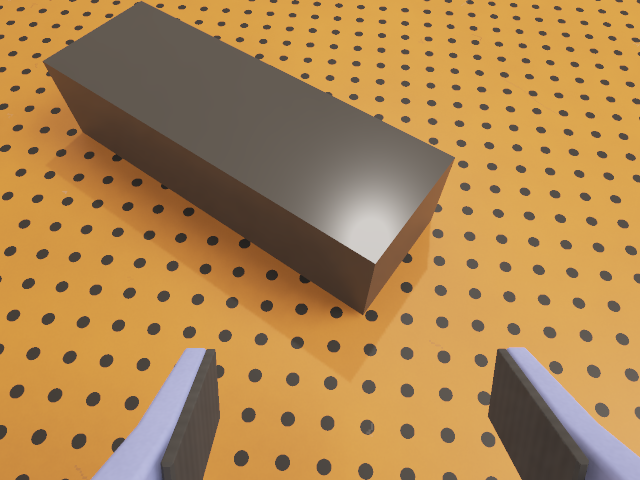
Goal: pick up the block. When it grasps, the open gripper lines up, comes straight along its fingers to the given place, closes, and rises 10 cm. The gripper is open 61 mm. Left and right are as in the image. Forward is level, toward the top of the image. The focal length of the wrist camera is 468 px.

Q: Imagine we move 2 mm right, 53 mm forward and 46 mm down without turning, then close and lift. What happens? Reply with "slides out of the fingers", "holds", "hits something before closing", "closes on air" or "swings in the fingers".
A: slides out of the fingers

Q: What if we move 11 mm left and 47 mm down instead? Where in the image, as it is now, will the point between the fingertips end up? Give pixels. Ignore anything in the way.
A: [306, 424]

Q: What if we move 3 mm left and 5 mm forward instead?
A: [341, 361]

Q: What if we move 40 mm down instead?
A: [344, 419]

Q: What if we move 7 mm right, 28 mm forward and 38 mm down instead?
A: [365, 328]

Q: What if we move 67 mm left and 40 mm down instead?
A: [116, 418]

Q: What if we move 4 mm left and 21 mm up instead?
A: [342, 352]

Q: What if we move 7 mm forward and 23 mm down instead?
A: [348, 379]
